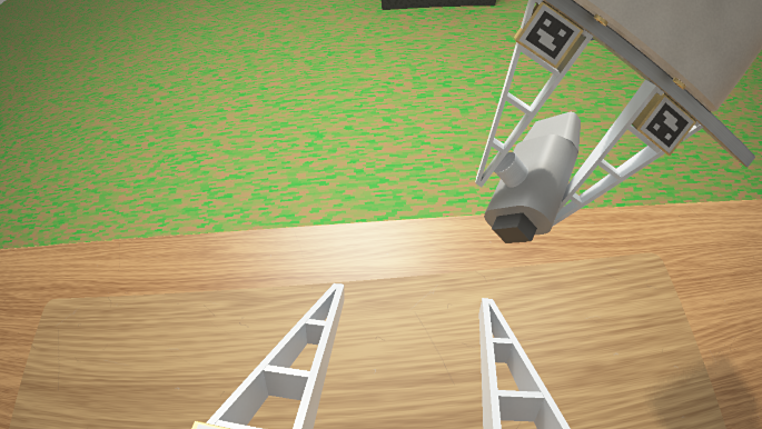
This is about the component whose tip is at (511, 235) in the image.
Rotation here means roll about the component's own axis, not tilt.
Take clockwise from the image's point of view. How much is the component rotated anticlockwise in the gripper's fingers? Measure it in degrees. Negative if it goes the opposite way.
-23

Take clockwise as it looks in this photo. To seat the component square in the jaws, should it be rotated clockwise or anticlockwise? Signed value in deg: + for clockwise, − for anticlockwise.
-23

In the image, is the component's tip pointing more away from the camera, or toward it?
Toward

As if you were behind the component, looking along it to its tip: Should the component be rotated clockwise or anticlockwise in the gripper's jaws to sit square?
Clockwise
